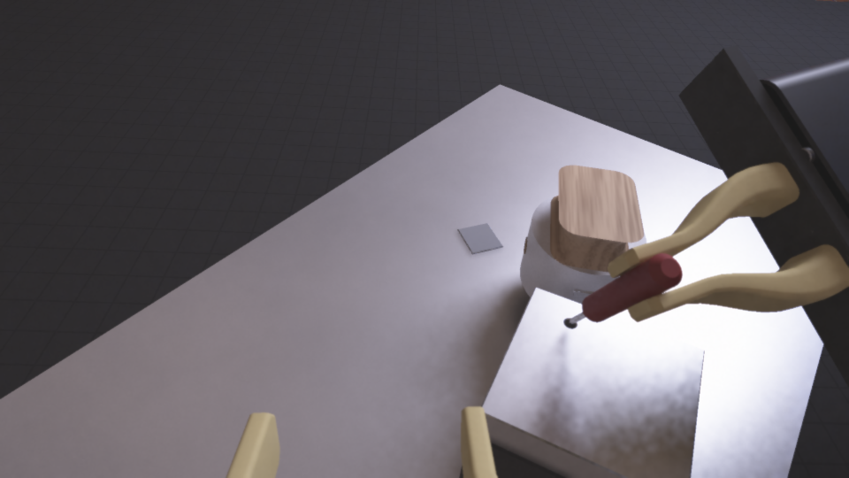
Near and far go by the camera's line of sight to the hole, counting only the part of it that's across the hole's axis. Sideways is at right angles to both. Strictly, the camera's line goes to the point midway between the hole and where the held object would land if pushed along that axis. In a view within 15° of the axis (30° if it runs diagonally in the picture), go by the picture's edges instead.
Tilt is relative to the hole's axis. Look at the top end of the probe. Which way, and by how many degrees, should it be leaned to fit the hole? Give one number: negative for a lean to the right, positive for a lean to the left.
+16°
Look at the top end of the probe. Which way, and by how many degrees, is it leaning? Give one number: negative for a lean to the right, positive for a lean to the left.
-16°
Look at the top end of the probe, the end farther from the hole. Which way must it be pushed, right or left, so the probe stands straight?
Left
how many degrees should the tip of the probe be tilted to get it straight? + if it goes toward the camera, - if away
+21°
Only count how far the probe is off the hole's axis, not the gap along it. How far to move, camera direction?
1.0 mm away from the camera.
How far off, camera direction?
1.0 mm too close to the camera.
